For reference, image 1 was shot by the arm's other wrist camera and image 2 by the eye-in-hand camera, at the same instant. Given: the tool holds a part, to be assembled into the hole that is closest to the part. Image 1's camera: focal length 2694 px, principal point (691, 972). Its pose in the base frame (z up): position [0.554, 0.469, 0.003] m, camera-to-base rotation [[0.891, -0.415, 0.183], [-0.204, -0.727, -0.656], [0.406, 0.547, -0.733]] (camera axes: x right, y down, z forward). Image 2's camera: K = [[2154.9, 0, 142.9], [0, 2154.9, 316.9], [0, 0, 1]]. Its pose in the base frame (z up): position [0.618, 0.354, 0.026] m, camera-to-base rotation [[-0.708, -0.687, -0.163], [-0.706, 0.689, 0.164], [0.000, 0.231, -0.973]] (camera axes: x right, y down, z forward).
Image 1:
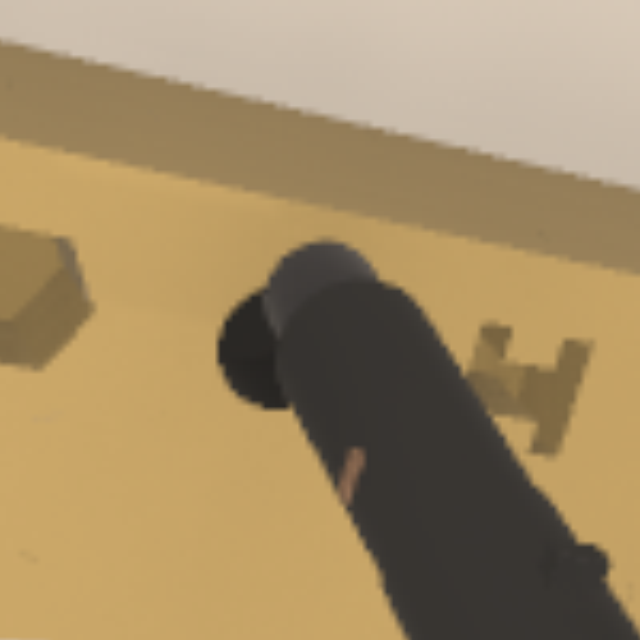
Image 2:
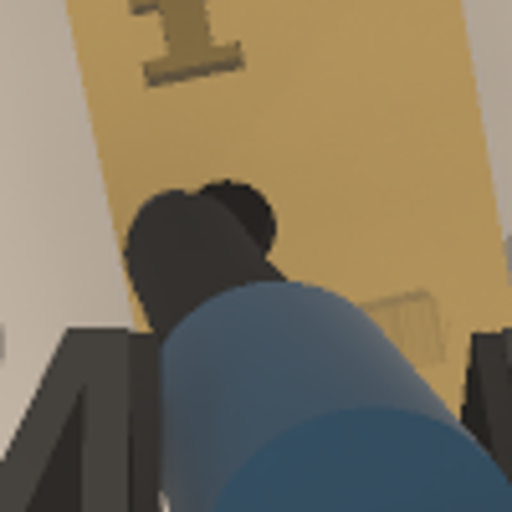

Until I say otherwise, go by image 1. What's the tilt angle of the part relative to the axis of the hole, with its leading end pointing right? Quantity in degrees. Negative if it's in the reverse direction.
+3
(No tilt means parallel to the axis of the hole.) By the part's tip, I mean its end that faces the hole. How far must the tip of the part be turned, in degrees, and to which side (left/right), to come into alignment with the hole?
3 degrees, left
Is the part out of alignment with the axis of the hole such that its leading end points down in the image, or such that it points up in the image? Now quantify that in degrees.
Up, 5°
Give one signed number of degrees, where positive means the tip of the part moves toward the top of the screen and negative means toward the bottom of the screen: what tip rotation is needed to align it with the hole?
-5
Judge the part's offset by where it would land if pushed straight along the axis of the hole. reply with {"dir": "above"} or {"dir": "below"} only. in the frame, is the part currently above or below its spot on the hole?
{"dir": "above"}
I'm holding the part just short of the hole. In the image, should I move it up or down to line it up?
down
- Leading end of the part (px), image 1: (319, 293)
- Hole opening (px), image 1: (281, 347)
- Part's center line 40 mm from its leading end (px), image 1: (483, 574)
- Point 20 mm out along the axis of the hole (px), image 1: (366, 455)
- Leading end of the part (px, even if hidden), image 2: (173, 232)
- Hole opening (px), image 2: (226, 229)
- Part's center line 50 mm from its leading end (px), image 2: (246, 359)
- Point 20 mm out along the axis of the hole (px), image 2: (234, 271)
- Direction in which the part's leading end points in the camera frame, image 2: [-0.10, -0.23, 0.97]
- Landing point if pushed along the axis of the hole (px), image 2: (173, 229)
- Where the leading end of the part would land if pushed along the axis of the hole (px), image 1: (312, 284)
